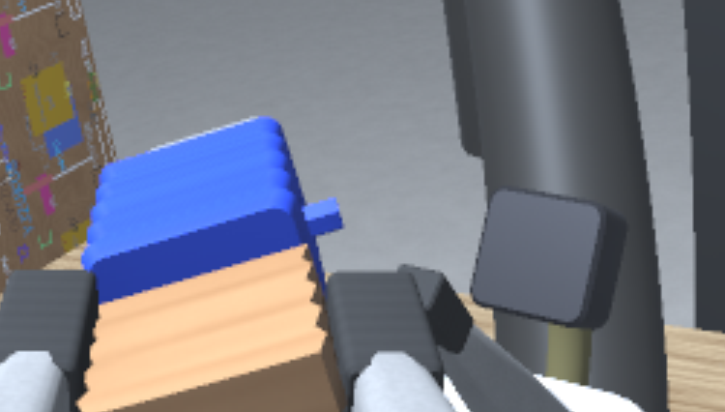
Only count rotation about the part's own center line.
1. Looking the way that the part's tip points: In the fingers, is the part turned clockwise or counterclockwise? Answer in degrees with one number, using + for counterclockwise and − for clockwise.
18
